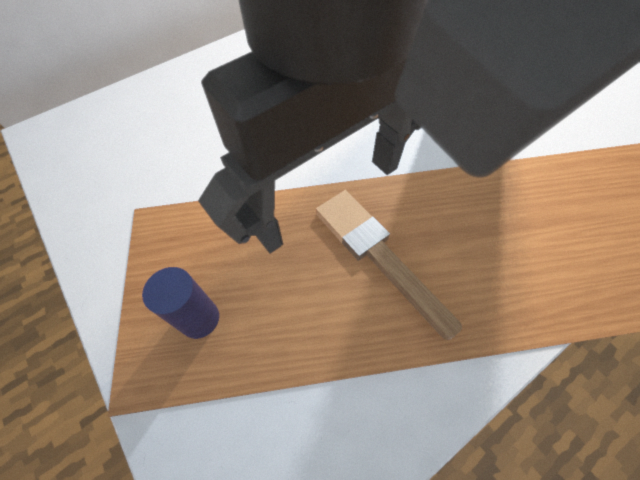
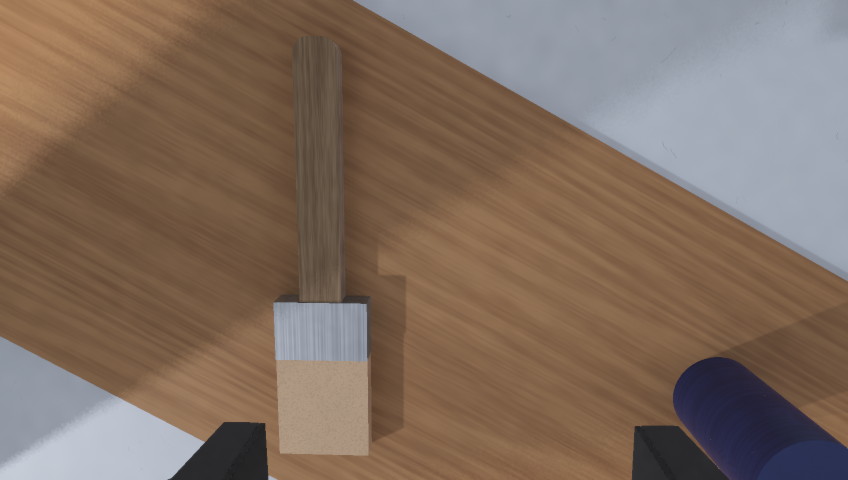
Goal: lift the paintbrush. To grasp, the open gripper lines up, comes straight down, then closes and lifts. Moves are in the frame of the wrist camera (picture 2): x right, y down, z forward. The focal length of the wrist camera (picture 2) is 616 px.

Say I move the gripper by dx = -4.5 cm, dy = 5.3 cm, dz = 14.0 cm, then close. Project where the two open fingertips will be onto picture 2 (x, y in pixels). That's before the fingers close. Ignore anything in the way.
(246, 462) and (431, 464)

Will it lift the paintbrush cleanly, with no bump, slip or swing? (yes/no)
no

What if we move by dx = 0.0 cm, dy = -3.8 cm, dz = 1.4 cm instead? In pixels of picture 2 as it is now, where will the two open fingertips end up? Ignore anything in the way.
(280, 288) and (614, 288)

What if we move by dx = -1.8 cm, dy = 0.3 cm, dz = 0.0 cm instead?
(189, 464) and (553, 468)
